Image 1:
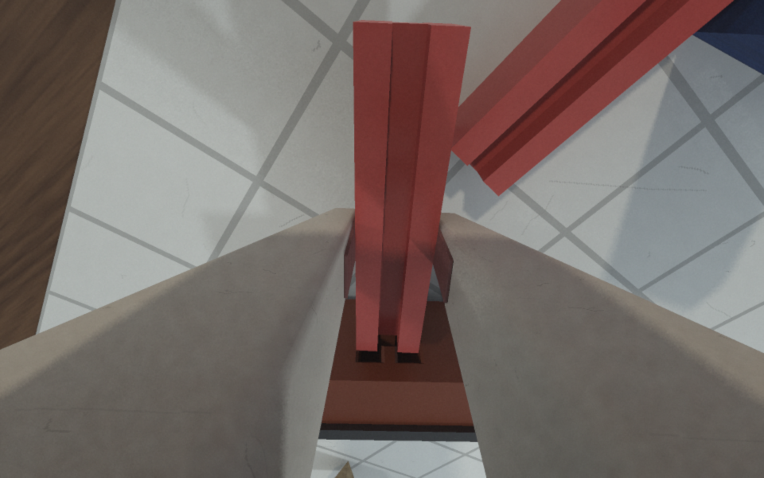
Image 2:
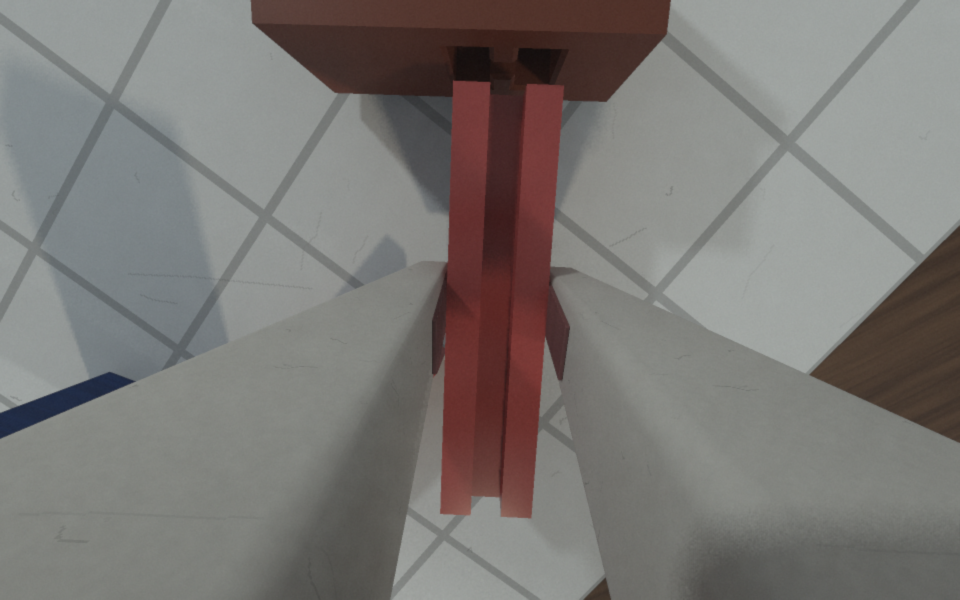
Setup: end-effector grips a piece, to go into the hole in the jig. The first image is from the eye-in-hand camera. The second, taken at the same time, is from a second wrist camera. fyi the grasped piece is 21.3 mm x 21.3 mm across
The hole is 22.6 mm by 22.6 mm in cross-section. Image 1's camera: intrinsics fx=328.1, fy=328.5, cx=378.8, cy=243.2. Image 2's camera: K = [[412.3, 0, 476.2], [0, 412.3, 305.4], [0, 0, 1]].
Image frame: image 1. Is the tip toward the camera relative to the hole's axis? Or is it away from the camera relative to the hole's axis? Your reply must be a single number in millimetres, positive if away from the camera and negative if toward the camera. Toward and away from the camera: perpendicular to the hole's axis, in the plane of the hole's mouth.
-1.5
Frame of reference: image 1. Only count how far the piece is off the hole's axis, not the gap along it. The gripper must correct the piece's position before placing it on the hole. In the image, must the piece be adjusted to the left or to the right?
To the right
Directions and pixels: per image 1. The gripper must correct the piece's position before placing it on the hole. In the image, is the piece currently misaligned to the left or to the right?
To the left
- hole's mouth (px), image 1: (389, 335)
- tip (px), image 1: (387, 327)
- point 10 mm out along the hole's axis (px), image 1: (390, 317)
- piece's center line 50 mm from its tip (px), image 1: (396, 208)
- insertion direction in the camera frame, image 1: [-0.03, 0.82, 0.57]
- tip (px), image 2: (505, 100)
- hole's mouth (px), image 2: (502, 71)
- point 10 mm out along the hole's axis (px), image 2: (500, 120)
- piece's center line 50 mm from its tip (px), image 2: (493, 324)
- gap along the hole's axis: 6.2 mm
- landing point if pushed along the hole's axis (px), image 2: (507, 69)
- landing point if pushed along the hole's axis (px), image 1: (386, 338)
